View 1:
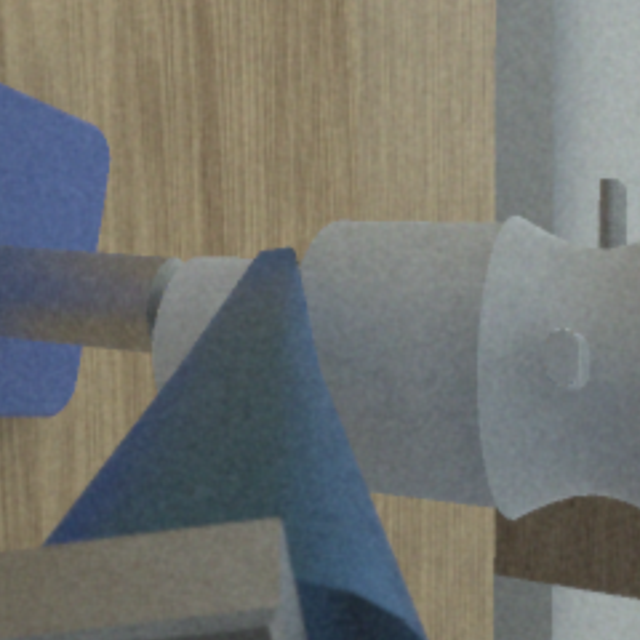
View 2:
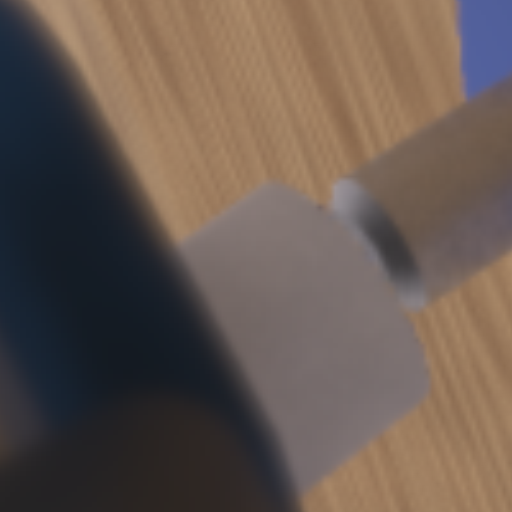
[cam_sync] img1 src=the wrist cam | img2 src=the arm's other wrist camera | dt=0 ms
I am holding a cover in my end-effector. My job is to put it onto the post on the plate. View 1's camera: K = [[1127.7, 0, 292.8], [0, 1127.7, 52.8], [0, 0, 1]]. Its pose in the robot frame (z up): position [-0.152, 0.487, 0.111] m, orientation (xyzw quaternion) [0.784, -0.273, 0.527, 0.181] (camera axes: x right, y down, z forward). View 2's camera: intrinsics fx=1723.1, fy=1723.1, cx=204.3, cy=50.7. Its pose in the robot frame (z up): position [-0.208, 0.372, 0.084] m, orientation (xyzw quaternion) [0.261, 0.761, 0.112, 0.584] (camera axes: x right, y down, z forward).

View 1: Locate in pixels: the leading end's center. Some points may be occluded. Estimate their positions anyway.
(195, 340)

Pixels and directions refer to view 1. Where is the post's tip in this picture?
(183, 307)

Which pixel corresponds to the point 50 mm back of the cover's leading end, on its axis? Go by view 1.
(580, 367)

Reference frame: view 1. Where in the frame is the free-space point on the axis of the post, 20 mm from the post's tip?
(319, 319)

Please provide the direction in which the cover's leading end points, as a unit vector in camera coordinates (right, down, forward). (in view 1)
[-0.90, 0.05, 0.42]

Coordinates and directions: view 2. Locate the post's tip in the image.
(360, 257)

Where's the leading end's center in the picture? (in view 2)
(342, 290)

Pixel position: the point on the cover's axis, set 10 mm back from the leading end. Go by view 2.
(246, 361)

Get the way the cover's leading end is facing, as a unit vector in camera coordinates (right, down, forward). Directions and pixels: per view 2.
[0.79, -0.53, 0.31]

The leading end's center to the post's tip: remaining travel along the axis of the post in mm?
4.8 mm

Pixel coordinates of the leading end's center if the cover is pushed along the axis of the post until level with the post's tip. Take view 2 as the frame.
(389, 260)

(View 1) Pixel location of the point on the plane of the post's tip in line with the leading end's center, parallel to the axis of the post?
(163, 337)

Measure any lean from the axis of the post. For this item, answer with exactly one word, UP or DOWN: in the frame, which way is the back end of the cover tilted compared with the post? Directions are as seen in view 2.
DOWN

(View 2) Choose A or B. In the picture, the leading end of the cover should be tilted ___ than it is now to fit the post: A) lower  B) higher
A

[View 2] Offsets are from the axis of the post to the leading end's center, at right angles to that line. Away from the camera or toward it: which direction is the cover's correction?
Away from the camera.

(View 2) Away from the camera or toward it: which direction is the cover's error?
Toward the camera.
